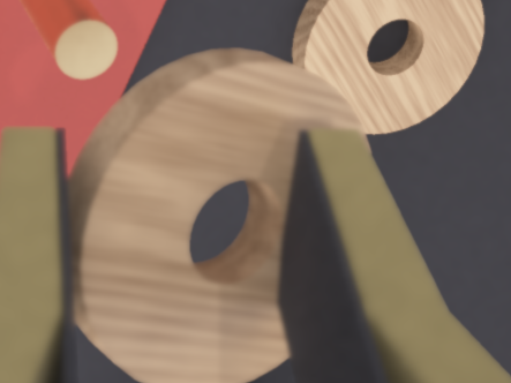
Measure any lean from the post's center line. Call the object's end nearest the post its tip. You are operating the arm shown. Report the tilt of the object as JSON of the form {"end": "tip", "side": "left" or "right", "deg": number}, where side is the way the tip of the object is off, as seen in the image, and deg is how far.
{"end": "tip", "side": "left", "deg": 13}
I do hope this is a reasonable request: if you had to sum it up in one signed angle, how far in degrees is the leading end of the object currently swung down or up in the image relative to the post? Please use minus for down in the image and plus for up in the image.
-8°
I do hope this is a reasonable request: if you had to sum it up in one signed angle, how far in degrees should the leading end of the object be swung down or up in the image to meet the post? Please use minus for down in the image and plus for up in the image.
+8°
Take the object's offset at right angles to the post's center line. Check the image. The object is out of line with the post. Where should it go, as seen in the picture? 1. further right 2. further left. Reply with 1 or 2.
2
